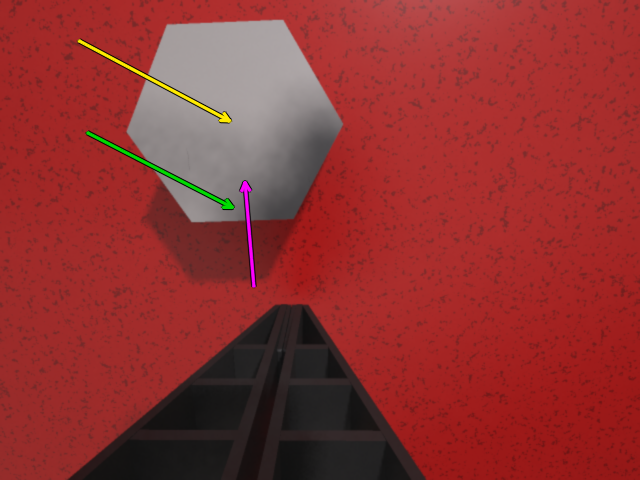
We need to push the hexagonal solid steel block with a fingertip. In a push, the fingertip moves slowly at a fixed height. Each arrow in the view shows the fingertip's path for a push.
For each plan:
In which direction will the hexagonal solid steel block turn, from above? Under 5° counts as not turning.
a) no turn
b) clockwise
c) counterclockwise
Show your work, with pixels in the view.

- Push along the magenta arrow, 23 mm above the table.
Center of mass: (247, 131)
Path: (253, 286) to (245, 182)
The line of the push goes through the center of mass.
That leaves almost no lever to turn it.
Answer: a
